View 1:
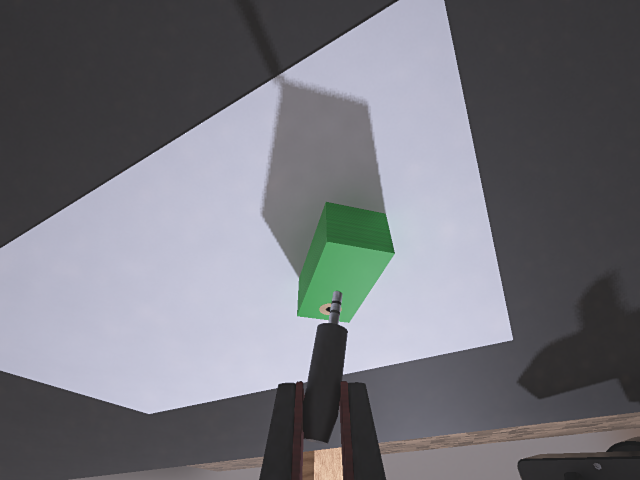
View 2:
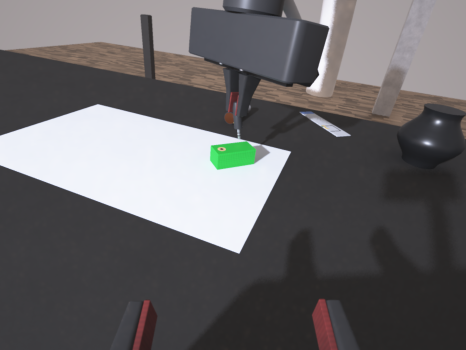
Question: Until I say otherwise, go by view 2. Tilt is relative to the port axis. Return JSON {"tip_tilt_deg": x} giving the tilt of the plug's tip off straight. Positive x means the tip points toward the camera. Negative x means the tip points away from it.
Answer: {"tip_tilt_deg": 4}

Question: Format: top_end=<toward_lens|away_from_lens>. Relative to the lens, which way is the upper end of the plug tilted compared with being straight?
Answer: top_end=away_from_lens

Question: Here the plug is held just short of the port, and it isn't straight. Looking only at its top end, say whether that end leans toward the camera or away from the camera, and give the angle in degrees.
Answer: Away from the camera, 4°

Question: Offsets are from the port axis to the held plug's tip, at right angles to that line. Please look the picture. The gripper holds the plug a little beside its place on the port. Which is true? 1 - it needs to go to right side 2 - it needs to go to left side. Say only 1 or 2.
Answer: 2

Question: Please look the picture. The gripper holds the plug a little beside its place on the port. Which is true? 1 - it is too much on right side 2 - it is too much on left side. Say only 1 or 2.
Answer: 1

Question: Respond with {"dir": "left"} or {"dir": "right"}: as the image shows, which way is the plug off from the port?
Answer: {"dir": "right"}

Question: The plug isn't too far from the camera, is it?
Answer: Yes, it is.

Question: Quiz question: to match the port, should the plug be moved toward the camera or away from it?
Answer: Toward it

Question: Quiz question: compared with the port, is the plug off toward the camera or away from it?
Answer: Away from it

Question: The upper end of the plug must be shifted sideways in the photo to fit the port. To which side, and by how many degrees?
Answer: Right, 10°
